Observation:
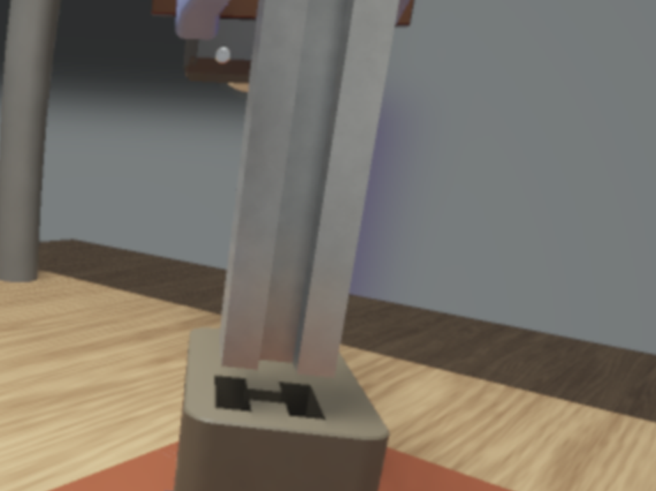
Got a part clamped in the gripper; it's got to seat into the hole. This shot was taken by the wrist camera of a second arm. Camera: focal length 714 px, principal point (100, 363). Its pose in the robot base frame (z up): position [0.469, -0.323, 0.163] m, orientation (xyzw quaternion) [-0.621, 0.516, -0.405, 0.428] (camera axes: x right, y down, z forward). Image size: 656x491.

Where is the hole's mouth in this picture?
(265, 395)
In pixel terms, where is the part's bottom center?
(272, 356)
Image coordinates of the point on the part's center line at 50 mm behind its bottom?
(305, 125)
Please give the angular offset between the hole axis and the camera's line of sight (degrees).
71 deg
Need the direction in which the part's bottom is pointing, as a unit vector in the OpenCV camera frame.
[-0.06, 0.95, 0.31]
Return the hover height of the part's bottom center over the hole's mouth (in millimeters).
10 mm
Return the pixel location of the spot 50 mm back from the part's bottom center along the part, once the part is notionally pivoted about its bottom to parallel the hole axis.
(305, 125)
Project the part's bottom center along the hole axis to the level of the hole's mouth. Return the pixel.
(266, 397)
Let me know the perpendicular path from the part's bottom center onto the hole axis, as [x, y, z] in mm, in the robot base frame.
[1.3, 0.0, 0.0]
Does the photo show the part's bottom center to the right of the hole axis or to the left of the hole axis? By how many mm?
0 mm
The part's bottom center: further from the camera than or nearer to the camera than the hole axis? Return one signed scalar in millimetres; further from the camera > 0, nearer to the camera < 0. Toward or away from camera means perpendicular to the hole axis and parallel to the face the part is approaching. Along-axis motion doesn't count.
-1
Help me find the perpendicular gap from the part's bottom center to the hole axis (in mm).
1 mm
